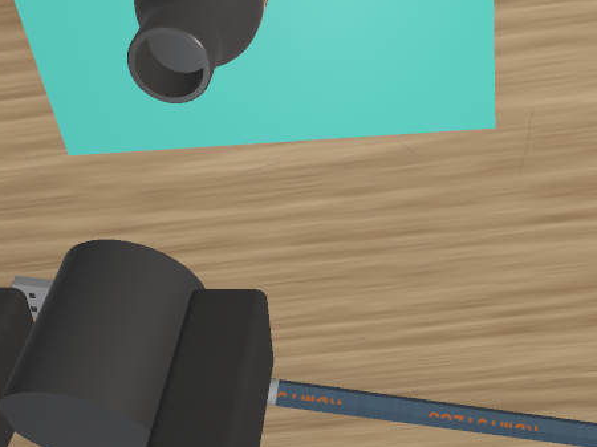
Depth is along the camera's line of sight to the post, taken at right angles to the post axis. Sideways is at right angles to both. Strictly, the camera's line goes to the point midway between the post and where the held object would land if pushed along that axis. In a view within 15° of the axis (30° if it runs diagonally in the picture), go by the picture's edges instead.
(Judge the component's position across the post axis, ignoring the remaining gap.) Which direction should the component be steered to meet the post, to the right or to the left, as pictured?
It should be steered to the left.
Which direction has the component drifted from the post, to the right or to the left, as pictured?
It has drifted to the right.
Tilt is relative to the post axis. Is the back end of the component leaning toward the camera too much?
No
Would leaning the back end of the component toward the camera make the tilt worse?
No
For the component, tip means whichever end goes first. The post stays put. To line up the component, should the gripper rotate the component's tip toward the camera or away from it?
Rotate the tip 19° away from the camera.
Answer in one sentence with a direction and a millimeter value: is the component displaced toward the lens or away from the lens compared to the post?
It is displaced 7.8 mm away from the lens.
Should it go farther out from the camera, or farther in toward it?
Farther in toward the camera, 7.8 mm.
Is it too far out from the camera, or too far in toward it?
Too far out from the camera, 7.8 mm.
